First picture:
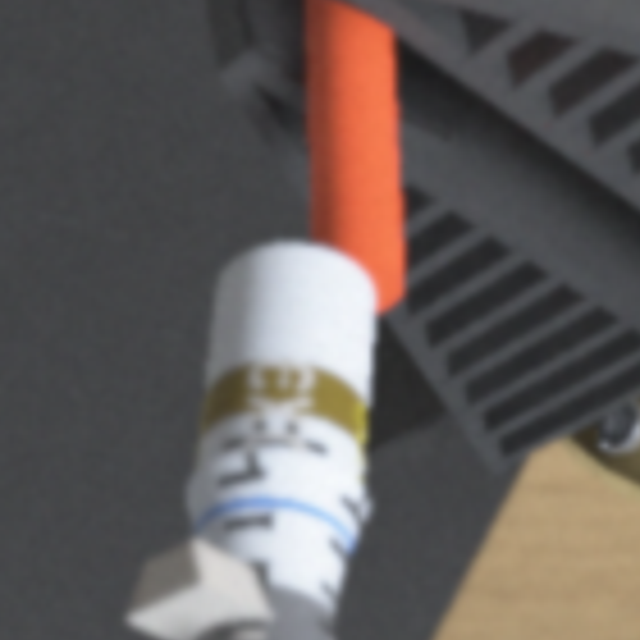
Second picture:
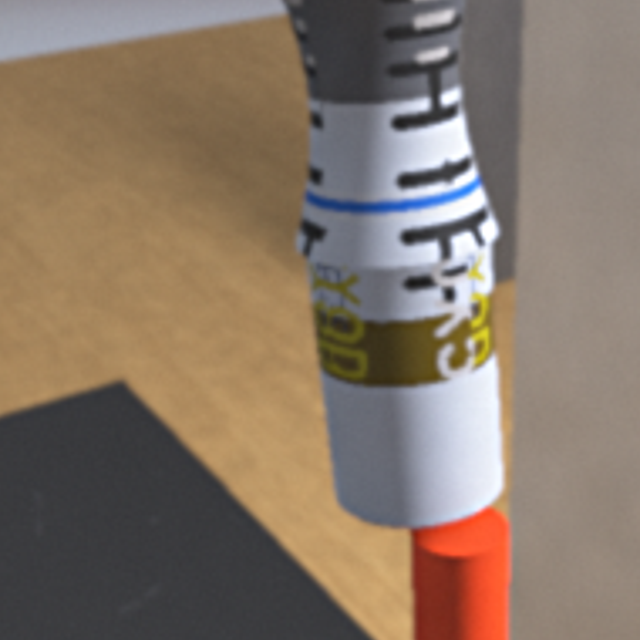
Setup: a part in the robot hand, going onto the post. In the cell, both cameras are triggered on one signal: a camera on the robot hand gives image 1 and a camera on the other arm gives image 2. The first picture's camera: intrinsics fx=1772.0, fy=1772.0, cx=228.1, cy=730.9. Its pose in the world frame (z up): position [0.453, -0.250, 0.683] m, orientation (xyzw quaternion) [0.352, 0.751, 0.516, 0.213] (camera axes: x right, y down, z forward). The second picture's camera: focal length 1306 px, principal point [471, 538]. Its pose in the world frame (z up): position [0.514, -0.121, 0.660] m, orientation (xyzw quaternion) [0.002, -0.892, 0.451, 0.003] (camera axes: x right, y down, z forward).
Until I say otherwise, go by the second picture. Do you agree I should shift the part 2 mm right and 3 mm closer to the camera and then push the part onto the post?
No. Tilt the part's back end 3° right and 4° closer to the camera, pivoting on its leading end. Then make that move, and push it straight on.
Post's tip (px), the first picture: [358, 287]
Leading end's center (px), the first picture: [296, 292]
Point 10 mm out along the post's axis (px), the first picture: [363, 423]
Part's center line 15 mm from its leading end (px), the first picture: [276, 500]
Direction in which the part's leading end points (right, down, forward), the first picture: [0.09, -0.91, 0.40]
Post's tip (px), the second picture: [459, 527]
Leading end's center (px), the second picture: [418, 490]
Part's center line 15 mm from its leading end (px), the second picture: [396, 238]
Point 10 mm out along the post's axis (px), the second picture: [458, 367]
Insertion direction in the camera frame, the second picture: [0.00, 0.83, 0.55]
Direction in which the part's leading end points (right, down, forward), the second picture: [0.06, 0.87, 0.49]
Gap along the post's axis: 1 mm
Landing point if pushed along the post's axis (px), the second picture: [419, 499]
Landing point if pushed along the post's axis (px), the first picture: [296, 285]
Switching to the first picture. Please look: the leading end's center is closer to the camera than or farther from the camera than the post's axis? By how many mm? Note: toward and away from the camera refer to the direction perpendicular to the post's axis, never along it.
1 mm closer
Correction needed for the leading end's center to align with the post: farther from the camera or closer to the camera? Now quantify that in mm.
1 mm farther
